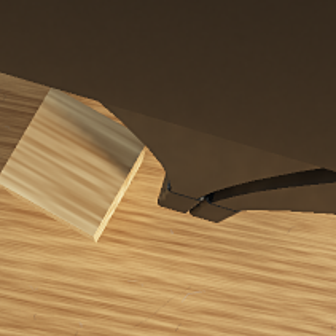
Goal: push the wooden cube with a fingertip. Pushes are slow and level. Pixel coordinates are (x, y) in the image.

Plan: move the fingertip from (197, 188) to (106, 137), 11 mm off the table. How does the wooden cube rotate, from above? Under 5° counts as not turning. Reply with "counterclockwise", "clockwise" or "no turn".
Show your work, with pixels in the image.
In the image, it goes mostly left.
The center of mass is at (75, 170).
The push's line passes above the center of mass.
Pushing left, above the center of mass, turns it counterclockwise.
Answer: counterclockwise
